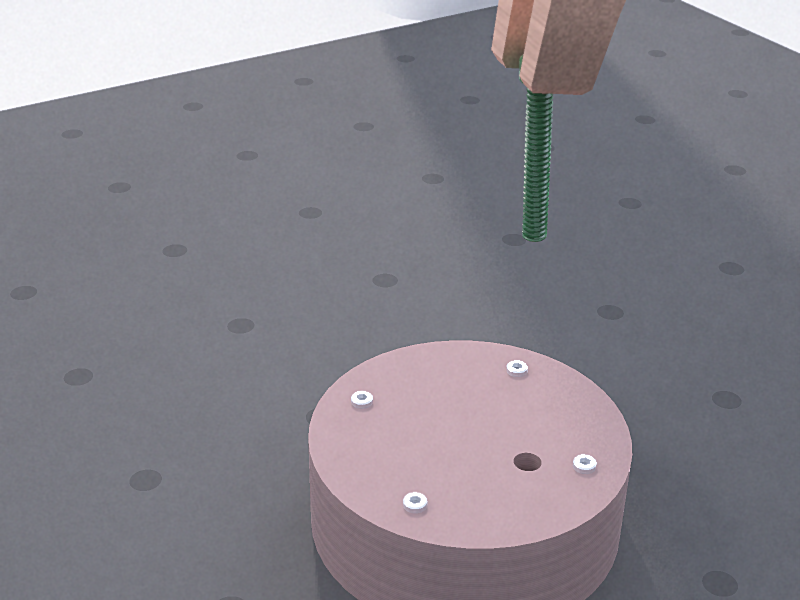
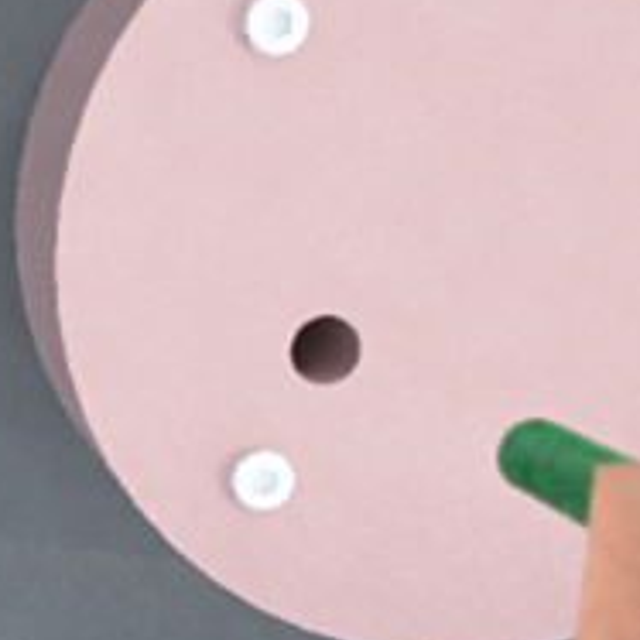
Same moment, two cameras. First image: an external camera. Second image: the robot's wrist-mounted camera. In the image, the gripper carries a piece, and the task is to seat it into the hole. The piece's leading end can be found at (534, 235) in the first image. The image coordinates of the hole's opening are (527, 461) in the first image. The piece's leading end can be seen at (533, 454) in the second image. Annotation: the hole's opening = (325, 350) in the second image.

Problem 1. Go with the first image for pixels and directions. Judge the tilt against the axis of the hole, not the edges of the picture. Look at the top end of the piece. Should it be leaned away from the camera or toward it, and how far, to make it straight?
Away from the camera, 3.4 degrees

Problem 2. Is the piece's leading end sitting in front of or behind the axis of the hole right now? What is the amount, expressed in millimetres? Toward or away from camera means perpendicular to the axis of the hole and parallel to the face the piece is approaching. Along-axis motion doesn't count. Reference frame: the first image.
in front, 3.9 mm

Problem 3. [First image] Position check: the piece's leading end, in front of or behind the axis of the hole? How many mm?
in front, 3.9 mm

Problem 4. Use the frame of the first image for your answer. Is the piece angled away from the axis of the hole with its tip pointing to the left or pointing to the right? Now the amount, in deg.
right, 2.1 degrees

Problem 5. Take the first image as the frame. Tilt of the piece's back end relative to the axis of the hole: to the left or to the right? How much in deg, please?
left, 2.1 degrees

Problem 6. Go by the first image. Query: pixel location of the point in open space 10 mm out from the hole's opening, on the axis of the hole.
(531, 418)

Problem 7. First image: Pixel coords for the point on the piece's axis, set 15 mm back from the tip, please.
(537, 151)

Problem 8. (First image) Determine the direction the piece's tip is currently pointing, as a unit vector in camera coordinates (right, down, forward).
[0.03, 0.81, 0.59]

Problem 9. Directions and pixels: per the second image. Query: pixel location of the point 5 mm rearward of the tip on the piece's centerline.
(565, 471)

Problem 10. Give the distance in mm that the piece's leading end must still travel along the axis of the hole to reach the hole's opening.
49.3 mm

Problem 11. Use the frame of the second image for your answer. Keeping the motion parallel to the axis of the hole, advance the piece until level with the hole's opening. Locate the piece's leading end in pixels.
(291, 300)

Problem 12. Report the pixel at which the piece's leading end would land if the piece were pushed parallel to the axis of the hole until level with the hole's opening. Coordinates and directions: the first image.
(514, 474)
